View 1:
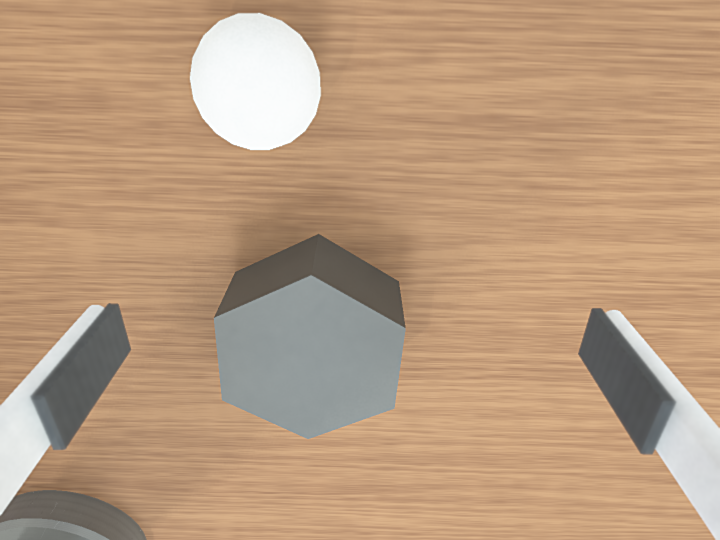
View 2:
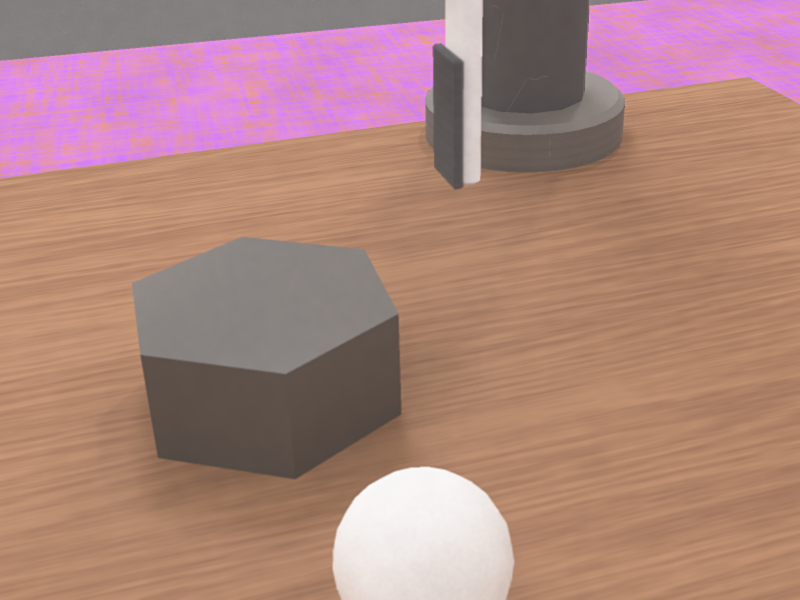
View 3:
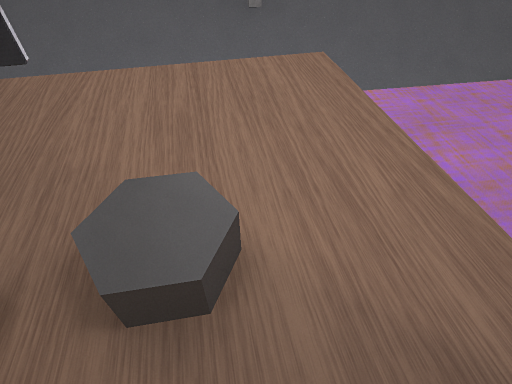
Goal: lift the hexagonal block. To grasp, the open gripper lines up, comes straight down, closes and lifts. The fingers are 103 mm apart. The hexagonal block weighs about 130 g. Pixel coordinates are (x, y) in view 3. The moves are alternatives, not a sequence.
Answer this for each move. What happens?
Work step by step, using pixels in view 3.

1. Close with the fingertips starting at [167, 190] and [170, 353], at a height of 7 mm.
Way in: clear.
The fingers overlap it by 27 mm from their tips.
Width at the pads: 69 mm
Once gripped, the pads press on it head-on.
Weight: about 130 g
Center of mass: [164, 242], 0 mm horizontally from the middle of where it's gripped
The pads can hold that.
Answer: It's held firmly, and lifts cleanly.

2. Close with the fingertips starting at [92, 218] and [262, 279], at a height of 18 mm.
Way in: clear.
The fingers overlap it by 16 mm from their tips.
Width at the pads: 69 mm
Once gripped, the pads press on it head-on.
Weight: about 130 g
Center of mass: [164, 242], 2 mm horizontally from the middle of where it's gripped
The pads can hold that.
Answer: It's held firmly, and lifts cleanly.

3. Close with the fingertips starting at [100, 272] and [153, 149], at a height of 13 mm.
Way in: a finger hits the hexagonal block at [96, 249].
Answer: A finger hits the hexagonal block on the way in.

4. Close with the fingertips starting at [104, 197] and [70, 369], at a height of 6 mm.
Way in: clear.
The fingers overlap it by 27 mm from their tips.
They only catch its edge, so the first finger pushes it aside.
Answer: A finger catches its edge, and pushes it aside.

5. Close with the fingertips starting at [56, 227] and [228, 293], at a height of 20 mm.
Way in: clear.
The fingers overlap it by 14 mm from their tips.
Width at the pads: 69 mm
Once gripped, the pads press on it head-on.
Weight: about 130 g
Center of mass: [164, 242], 15 mm horizontally from the middle of where it's gripped
The pads can hold that.
Answer: It's held firmly, and lifts cleanly.

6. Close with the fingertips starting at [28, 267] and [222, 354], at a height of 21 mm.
Way in: clear.
The fingers overlap it by 13 mm from their tips.
They meet a corner or a slope.
That's too steep for friction to hold.
Answer: It slips out as the fingers close.

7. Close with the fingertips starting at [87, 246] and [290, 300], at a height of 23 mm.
Way in: a finger hits the hexagonal block at [86, 223].
Answer: A finger hits the hexagonal block on the way in.
